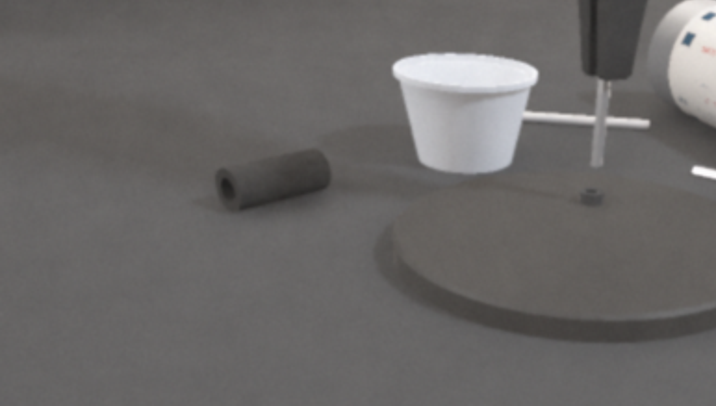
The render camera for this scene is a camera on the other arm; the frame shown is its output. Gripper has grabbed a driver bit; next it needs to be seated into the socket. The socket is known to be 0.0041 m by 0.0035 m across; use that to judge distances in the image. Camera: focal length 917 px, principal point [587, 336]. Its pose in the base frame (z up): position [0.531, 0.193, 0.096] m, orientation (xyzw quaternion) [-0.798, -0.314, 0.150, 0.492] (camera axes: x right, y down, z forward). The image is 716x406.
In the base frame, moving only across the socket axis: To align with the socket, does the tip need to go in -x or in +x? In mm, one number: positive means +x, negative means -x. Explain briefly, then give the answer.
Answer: Move right ≈ -0.8 mm, along [0.78, 0.63, 0.00]
Move away from the camera ≈ 1.0 mm, along [-0.63, 0.78, 0.00]
x: -0.8 × 0.78 + 1.0 × -0.63 = -1.3 mm
So: -1.3

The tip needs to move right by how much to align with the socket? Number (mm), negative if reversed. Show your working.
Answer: Tip at [596, 166], socket at [591, 191]
Gap along the axis ≈ 7.7 mm
Pushed straight in, it lands at [594, 192]
Its miss has a component of 2.9 px right
Scale that way ≈ 3.52 px/mm
Offset = 2.9 / 3.52 = 0.8 mm
So: -0.8

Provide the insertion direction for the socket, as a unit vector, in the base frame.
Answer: [0.00, 0.00, -1.00]

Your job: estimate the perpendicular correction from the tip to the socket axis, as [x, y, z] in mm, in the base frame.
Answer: [-1.3, 0.3, 0.0]

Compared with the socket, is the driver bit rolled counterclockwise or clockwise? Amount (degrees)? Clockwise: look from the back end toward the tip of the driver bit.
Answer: Can't tell exactly from this view: somewhere between 43° clockwise and 27° counterclockwise. I'd look again from closer, or from another side.

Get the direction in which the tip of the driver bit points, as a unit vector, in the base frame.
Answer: [-0.02, 0.01, -1.00]
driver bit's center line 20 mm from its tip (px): [603, 94]
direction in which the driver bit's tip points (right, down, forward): [-0.08, 0.87, 0.49]
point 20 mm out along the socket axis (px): [596, 121]
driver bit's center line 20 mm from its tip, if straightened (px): [602, 94]
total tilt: 1°
